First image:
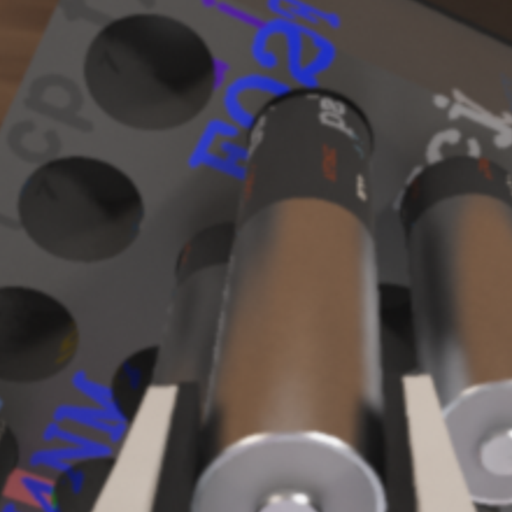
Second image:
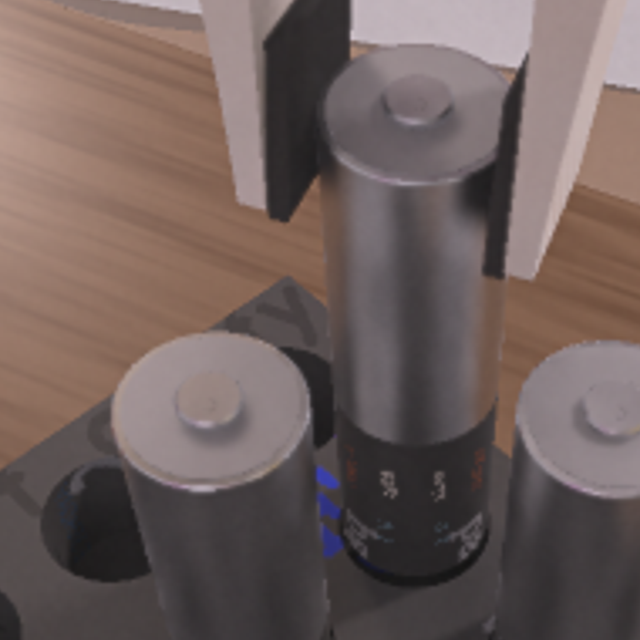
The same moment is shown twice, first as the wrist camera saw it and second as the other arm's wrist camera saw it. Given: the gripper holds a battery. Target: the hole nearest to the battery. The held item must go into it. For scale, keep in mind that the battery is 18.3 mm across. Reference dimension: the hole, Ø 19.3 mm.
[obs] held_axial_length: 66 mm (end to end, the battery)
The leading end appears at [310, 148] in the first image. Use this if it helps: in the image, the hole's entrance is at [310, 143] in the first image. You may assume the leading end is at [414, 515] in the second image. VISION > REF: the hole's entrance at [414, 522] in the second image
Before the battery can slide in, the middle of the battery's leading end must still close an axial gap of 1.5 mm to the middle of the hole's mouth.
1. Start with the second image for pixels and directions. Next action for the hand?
It's lined up and straight, so slide it straight in.
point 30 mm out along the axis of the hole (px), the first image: [303, 266]
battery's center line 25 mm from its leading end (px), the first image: [304, 248]
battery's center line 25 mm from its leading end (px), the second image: [415, 391]
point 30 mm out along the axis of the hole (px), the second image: [416, 372]
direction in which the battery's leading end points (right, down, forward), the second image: [-0.02, 0.54, 0.84]
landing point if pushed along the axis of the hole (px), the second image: [414, 522]
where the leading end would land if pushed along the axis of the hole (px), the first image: [310, 142]
